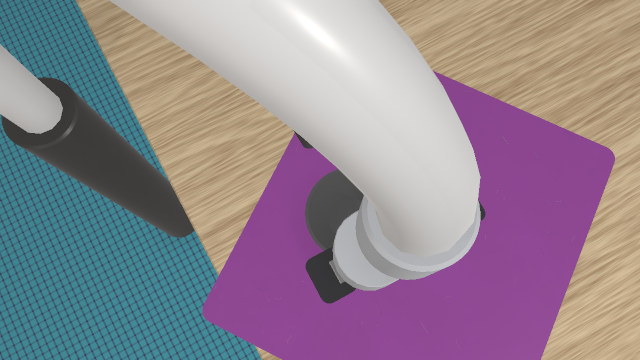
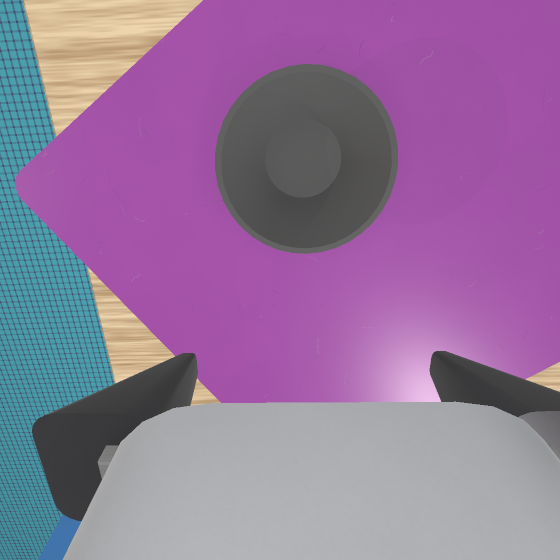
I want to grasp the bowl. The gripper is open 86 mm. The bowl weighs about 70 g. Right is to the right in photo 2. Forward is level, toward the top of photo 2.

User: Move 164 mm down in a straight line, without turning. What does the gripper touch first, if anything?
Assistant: The table
